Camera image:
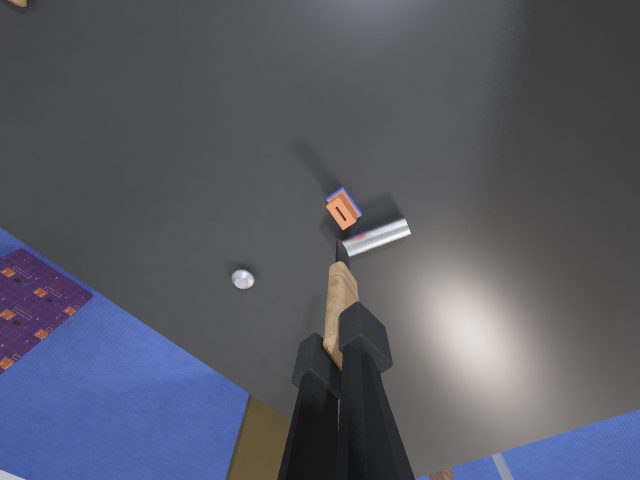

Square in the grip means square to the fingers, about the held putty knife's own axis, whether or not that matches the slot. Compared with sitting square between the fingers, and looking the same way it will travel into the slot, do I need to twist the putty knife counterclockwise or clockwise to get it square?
counterclockwise
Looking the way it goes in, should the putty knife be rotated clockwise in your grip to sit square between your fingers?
No
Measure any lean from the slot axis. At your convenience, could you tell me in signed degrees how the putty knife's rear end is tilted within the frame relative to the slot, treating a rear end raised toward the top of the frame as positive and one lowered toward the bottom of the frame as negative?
-2°
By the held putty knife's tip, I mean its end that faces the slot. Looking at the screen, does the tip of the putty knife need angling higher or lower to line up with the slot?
Lower
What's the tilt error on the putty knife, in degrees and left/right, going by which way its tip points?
6° left
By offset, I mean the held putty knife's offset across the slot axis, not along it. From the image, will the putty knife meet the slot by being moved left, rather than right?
Yes
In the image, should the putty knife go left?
Yes
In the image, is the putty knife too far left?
No
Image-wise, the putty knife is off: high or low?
Low
